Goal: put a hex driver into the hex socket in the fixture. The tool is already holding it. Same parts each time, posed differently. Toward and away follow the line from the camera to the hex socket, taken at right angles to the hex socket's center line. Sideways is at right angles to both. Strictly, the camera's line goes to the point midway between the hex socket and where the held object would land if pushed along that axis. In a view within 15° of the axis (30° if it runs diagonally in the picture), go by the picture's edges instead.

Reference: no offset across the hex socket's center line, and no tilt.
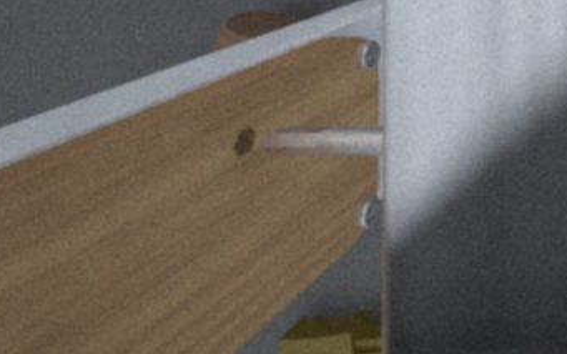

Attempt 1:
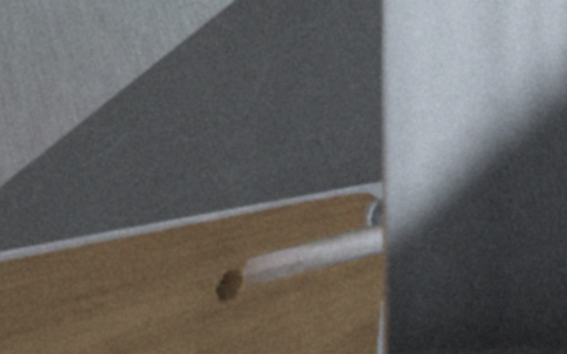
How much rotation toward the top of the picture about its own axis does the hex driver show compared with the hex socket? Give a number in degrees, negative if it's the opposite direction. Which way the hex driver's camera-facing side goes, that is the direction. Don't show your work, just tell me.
-6
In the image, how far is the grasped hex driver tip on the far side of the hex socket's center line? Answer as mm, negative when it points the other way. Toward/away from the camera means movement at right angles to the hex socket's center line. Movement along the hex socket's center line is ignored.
-4.0
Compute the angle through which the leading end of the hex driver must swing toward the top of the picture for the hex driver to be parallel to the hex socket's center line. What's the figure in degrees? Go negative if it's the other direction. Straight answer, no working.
6
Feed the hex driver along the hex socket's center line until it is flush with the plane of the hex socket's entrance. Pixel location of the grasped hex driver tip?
(214,275)
